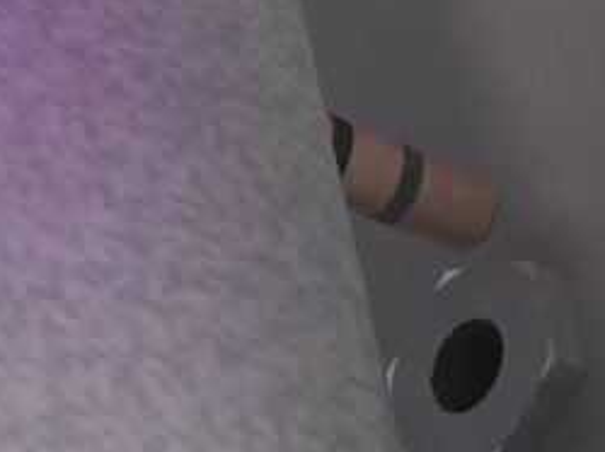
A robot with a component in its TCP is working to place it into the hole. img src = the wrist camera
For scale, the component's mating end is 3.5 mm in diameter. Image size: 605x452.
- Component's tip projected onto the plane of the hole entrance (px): (486, 221)
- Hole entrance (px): (467, 365)
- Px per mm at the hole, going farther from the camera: 15.1
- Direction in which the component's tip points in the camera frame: [0.89, 0.36, 0.27]

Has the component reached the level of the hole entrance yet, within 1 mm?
Yes

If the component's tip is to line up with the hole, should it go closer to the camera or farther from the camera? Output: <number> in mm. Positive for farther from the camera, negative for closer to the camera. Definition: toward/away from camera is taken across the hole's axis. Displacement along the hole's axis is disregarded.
-3

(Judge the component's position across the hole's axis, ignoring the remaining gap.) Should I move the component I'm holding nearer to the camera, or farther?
I should move it nearer.
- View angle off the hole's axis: 52.1°

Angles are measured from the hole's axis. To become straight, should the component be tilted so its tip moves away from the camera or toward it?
It should be tilted so its tip moves away from the camera.

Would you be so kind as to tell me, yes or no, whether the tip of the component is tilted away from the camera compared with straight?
No
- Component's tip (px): (481, 219)
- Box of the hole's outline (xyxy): [432, 317, 503, 414]
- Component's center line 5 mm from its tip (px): (383, 179)
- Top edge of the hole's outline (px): (489, 320)
